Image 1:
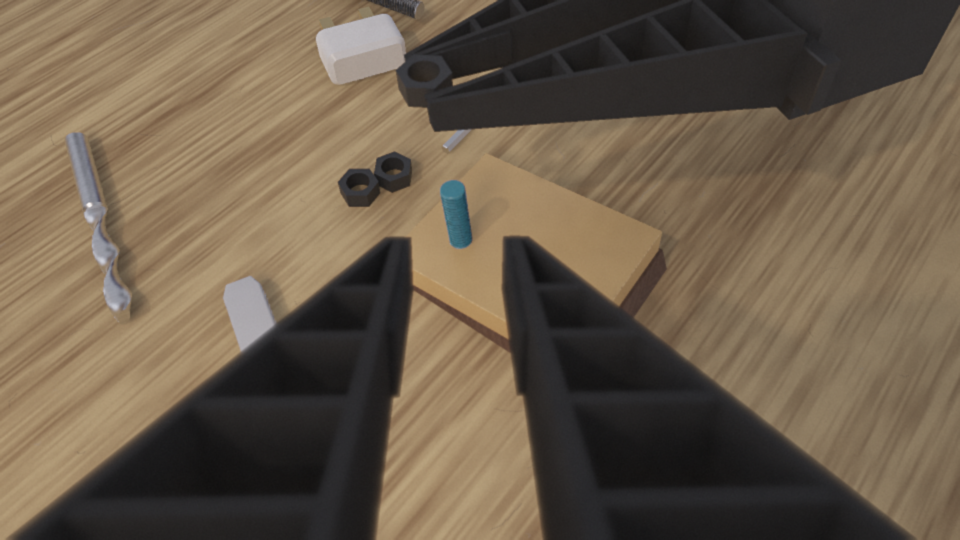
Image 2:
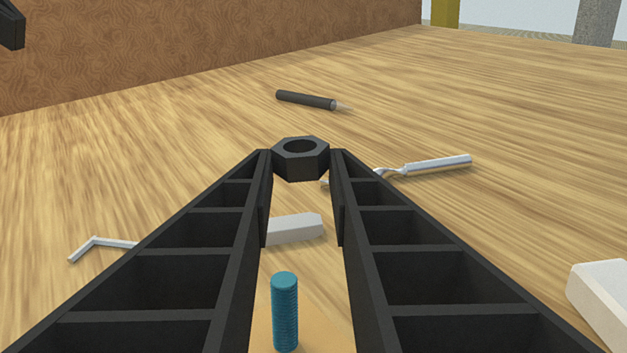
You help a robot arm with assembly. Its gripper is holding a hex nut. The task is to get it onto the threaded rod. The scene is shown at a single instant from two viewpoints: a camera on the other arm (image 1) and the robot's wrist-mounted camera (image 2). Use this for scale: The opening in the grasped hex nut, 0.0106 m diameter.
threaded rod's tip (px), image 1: (452, 188)
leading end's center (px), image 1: (426, 91)
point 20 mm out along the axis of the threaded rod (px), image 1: (445, 149)
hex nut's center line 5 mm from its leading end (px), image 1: (424, 79)
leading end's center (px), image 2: (301, 170)
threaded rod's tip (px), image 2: (283, 279)
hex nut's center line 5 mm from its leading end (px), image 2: (300, 156)
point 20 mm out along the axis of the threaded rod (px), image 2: (282, 230)
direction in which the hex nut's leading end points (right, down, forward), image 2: [0.05, 0.89, 0.45]
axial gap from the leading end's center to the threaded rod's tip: 41.2 mm
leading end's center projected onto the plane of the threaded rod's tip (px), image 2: (302, 275)
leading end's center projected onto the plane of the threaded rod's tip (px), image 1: (442, 178)
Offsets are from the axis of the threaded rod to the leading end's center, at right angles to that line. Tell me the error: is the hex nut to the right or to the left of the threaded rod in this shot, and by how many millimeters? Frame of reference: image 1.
To the left, 3.2 millimeters
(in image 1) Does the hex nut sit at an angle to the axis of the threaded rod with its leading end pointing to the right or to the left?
left
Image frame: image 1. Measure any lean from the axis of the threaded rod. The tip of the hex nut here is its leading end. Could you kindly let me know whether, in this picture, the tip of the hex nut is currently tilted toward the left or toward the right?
The tip is tilted toward the left.
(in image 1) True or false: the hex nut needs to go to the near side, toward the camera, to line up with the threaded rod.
True
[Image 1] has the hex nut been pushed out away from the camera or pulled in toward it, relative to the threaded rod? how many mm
pushed out away from the camera, 6.1 mm
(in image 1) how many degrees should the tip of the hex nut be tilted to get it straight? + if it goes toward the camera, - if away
+3°
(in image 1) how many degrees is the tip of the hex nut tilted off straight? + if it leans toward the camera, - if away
-3°
